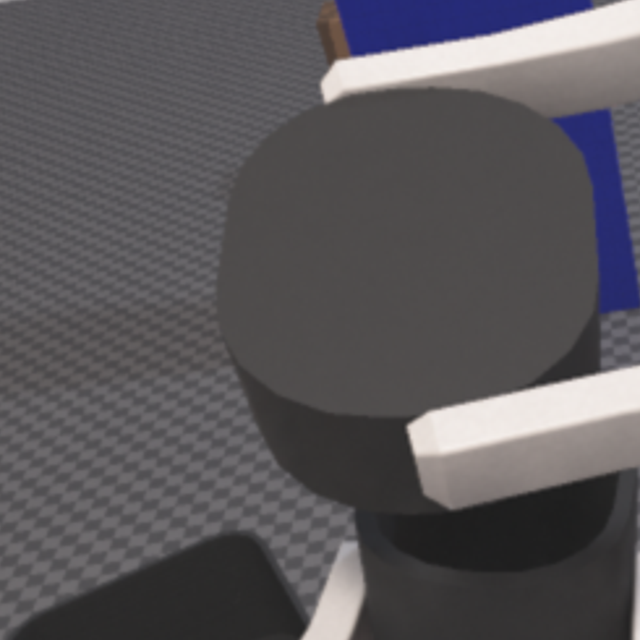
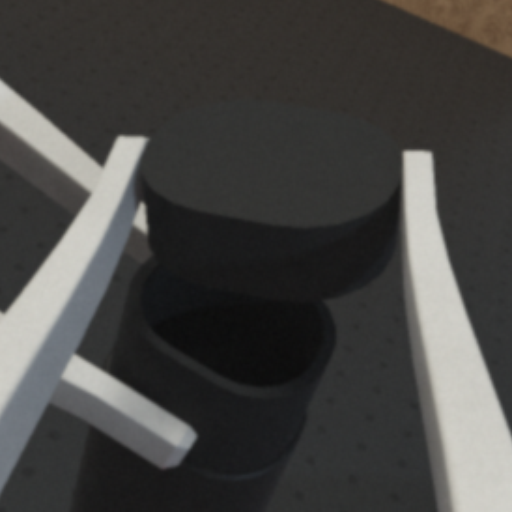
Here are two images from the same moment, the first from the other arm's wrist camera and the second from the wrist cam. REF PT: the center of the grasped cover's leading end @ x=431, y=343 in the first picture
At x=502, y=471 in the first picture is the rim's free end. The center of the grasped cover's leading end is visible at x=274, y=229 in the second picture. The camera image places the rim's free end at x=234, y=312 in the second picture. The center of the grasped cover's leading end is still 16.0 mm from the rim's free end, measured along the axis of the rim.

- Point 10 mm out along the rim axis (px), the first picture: x=497, y=396
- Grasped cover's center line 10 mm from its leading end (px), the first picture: x=418, y=273
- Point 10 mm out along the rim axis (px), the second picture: x=248, y=275
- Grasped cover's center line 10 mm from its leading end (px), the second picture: x=274, y=182
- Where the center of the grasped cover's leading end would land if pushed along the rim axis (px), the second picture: x=252, y=290
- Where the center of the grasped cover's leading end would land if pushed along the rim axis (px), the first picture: x=443, y=466

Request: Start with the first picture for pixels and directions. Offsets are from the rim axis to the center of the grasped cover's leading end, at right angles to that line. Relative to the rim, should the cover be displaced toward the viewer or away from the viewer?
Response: Toward the viewer

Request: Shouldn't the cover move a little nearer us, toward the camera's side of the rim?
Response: Yes

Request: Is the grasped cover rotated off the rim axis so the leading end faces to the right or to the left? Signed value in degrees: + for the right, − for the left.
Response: 3

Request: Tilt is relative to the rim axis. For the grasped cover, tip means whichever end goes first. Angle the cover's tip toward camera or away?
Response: toward

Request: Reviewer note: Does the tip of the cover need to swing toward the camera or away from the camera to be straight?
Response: The tip needs to swing 16° toward the camera.

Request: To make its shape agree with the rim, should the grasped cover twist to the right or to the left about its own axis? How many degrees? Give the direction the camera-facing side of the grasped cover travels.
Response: Left, 10 degrees

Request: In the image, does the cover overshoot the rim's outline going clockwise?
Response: No.

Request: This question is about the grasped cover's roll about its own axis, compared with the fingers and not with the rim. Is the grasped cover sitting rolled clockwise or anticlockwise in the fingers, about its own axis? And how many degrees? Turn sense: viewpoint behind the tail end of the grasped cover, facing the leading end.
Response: Clockwise, 13 degrees

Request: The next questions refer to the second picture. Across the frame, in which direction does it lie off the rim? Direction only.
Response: right

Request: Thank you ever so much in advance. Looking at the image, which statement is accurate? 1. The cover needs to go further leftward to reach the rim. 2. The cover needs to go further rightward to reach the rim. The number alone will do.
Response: 1

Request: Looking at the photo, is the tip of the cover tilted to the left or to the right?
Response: To the right.

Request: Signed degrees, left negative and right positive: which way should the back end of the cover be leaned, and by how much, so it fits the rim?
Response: +16°
